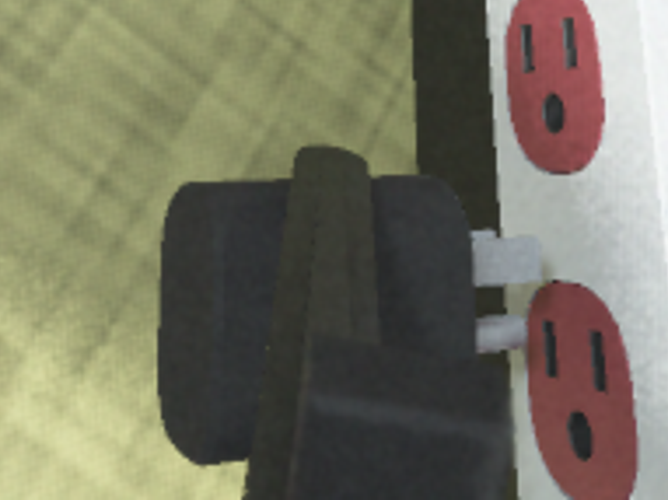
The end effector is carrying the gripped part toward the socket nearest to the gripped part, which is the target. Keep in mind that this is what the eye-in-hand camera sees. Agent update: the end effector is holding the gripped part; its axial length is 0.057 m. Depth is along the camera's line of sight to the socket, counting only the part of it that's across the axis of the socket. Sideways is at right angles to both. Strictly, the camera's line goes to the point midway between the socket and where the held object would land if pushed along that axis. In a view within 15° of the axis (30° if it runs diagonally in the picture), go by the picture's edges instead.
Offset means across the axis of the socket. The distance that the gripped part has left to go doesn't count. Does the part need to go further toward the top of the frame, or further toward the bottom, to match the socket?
Further toward the bottom
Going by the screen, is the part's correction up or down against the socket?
The correction is down on the screen.
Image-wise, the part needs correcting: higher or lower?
Lower
